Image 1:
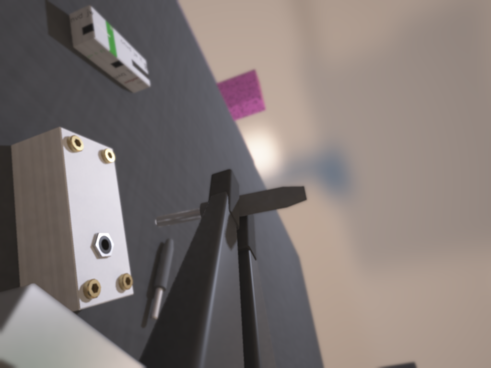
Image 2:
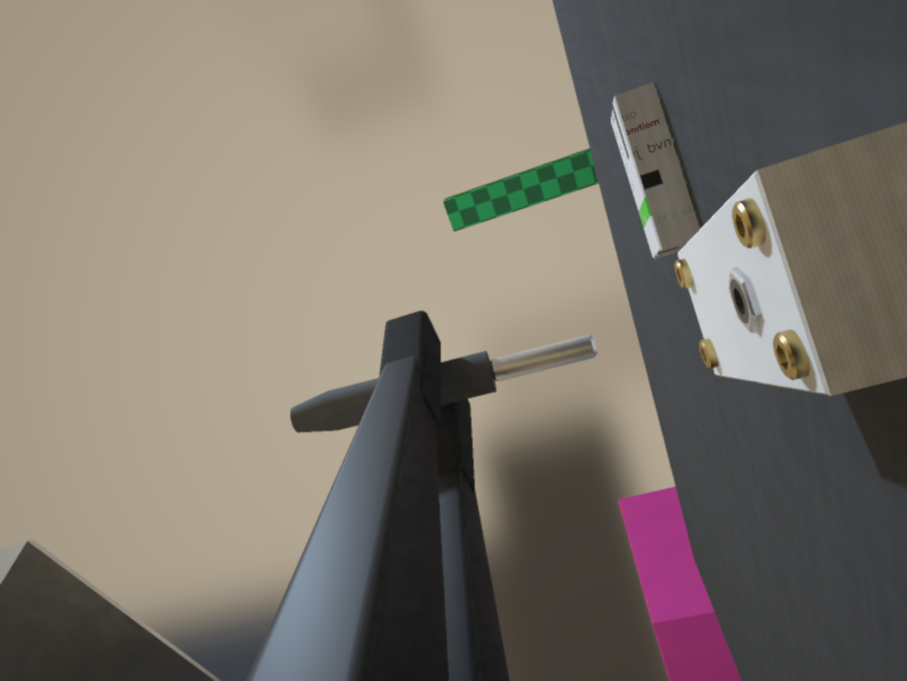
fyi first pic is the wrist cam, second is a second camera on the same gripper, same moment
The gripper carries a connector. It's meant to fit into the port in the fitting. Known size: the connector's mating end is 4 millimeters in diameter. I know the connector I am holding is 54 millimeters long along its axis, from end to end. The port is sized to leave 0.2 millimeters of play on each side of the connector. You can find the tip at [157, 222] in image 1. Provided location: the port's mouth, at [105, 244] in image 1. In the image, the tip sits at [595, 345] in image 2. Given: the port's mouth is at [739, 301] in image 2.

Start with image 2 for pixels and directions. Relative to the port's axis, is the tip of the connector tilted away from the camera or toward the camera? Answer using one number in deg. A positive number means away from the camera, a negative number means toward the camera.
4
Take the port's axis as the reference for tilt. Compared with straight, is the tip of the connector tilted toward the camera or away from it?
The tip is tilted 4° away from the camera.
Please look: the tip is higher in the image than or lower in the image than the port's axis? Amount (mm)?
lower, 0.5 mm
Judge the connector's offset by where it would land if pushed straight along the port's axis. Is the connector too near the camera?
No
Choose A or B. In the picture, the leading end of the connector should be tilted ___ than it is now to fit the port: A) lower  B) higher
B
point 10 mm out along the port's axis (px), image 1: [128, 238]
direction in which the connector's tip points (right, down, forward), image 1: [-0.96, 0.20, 0.18]
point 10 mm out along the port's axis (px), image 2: [674, 319]
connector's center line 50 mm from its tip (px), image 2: [317, 414]
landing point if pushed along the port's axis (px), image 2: [736, 305]
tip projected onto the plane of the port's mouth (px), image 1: [103, 237]
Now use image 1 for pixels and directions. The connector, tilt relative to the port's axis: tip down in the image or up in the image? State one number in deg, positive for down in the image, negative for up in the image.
-5
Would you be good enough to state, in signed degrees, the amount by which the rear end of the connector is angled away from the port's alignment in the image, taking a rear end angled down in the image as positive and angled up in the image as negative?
+5°
